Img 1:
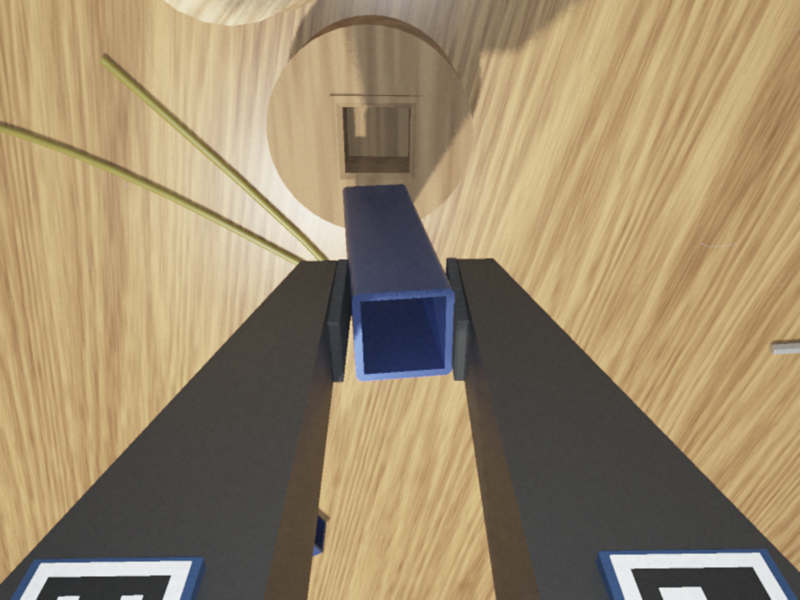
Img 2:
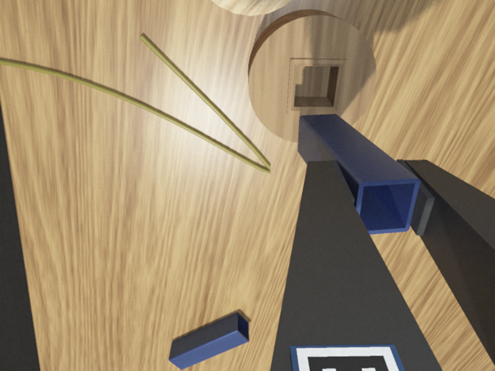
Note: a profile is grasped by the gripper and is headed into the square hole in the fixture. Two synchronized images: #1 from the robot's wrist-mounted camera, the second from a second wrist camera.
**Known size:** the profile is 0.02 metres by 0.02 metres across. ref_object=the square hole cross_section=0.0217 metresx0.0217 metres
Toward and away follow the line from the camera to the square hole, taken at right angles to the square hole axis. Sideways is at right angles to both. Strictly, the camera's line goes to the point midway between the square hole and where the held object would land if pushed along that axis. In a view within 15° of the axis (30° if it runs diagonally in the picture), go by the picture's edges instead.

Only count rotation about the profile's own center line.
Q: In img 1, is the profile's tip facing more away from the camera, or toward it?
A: Away
